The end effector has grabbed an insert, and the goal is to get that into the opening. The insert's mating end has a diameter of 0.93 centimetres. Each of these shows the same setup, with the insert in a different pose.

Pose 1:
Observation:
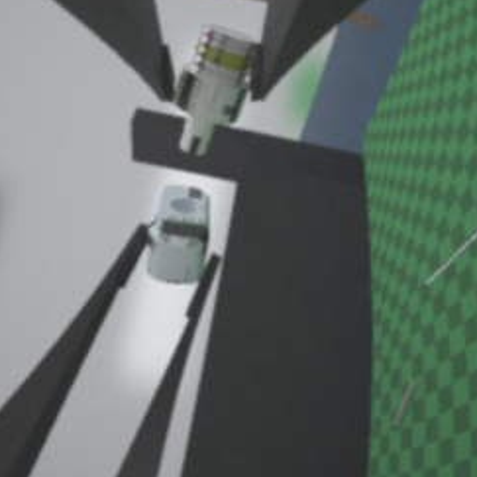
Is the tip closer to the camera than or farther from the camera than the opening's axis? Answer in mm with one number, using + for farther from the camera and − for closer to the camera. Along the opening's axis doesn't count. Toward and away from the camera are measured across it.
3.8
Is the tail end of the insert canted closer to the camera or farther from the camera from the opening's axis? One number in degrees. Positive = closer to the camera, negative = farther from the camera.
0
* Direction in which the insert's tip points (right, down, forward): [-0.31, 0.85, 0.42]
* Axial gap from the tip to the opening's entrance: 20.9 mm

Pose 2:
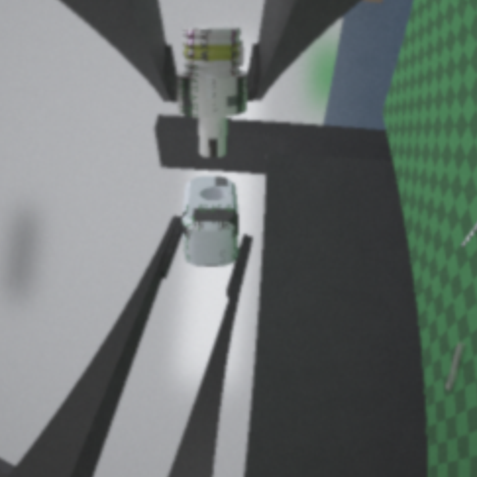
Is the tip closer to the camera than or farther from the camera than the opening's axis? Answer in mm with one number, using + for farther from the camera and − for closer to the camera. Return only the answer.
-10.4
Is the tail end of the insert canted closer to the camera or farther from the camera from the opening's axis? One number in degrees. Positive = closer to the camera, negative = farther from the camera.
-6
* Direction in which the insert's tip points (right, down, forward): [0.01, 0.94, 0.35]
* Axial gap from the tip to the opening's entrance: 21.9 mm

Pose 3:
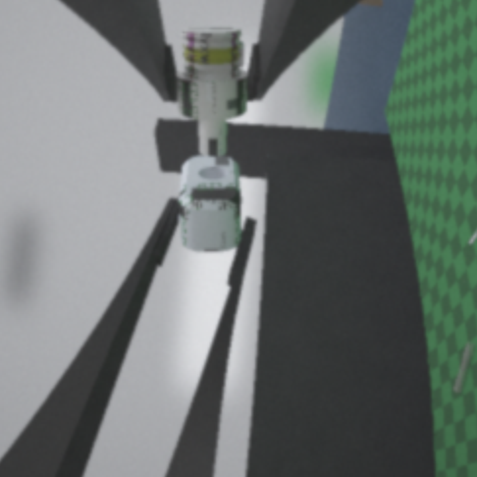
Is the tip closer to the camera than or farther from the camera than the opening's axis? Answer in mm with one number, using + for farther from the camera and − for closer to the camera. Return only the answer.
0.0
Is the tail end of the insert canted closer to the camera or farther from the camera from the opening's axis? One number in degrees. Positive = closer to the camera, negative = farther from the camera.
0
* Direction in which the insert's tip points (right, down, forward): [0.01, 0.90, 0.43]
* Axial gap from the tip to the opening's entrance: 8.2 mm
